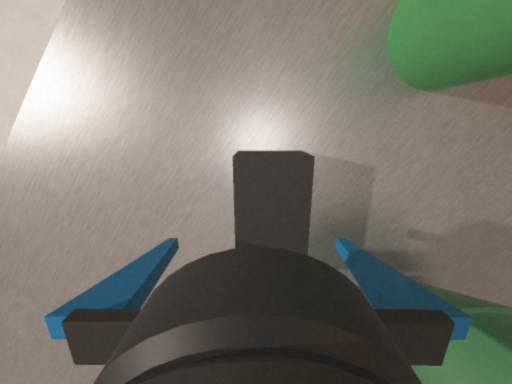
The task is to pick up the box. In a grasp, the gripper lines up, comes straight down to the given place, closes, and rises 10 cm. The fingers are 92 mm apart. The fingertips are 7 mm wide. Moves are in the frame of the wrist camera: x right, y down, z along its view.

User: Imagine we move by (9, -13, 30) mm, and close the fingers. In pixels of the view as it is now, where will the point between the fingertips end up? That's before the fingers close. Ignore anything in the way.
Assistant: (270, 215)

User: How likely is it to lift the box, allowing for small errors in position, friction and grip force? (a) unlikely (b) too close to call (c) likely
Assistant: c

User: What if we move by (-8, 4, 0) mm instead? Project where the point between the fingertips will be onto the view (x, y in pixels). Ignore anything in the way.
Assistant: (242, 250)

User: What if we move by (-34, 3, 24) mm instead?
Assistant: (208, 239)
